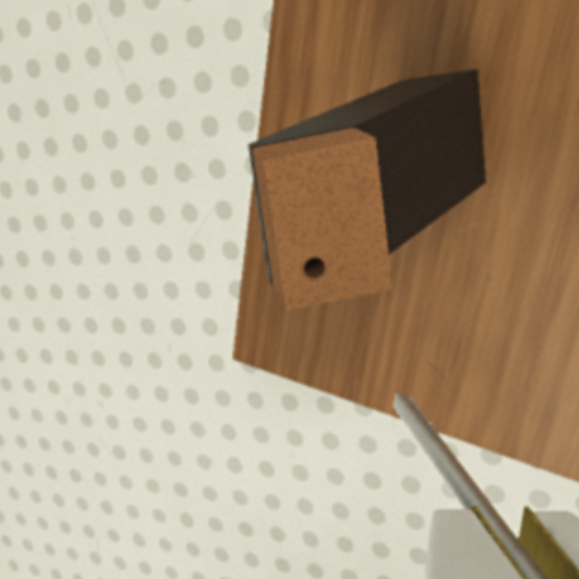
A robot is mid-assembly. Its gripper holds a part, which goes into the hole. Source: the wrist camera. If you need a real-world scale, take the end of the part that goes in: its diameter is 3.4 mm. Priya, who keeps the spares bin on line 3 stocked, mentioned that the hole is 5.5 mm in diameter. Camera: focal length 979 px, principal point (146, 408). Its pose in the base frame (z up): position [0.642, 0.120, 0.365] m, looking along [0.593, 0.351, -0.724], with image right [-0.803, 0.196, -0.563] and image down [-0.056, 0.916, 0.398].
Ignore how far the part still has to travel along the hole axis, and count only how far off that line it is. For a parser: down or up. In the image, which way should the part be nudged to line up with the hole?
up
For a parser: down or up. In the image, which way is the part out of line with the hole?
down
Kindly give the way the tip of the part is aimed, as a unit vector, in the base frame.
[0.58, 0.00, -0.81]
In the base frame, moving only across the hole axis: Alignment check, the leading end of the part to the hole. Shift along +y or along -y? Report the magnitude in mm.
-y, 3 mm
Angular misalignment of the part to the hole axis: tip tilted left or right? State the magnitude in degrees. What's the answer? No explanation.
left, 0.5°
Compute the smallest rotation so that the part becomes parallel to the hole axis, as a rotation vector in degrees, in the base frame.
[0, 0, 0]
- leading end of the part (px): (396, 394)
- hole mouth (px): (315, 268)
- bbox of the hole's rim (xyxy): [304, 257, 325, 278]
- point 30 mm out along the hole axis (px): (336, 297)
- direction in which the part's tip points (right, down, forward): [-0.01, -0.36, 0.93]
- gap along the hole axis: 88 mm
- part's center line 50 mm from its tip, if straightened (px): (488, 526)
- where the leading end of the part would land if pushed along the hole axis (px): (315, 278)
